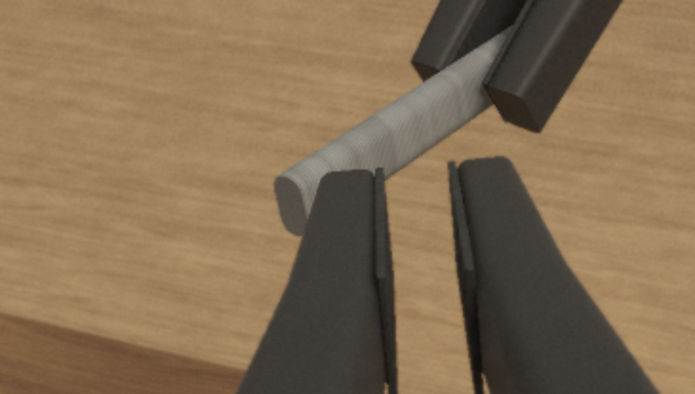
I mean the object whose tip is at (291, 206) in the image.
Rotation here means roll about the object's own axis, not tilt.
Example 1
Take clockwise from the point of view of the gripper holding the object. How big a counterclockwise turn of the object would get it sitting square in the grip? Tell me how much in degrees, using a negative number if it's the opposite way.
14.4
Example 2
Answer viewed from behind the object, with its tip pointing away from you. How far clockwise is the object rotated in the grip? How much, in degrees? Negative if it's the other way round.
14.4
